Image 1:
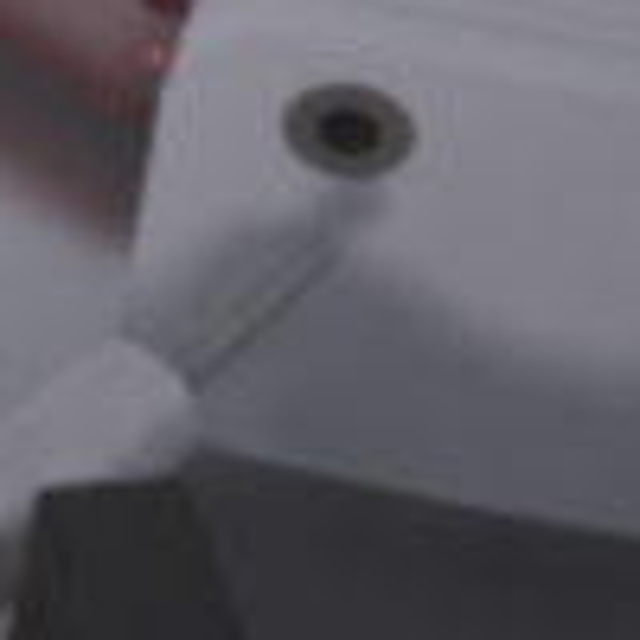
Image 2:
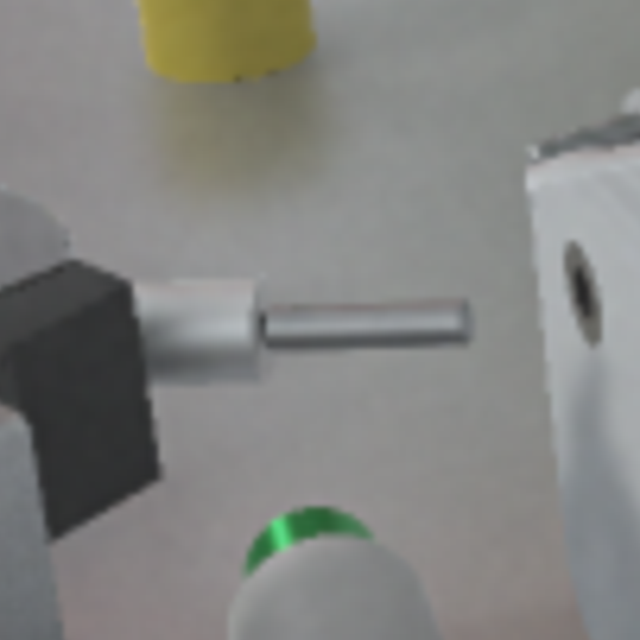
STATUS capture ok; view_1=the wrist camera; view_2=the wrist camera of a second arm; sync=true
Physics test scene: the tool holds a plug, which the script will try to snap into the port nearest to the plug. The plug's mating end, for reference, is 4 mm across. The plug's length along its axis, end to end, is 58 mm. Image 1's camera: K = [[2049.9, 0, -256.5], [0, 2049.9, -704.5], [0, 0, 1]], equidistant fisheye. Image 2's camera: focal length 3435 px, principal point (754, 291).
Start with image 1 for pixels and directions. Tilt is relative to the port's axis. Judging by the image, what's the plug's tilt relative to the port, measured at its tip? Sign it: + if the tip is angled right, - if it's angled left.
25.8°

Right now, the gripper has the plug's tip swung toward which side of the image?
Right
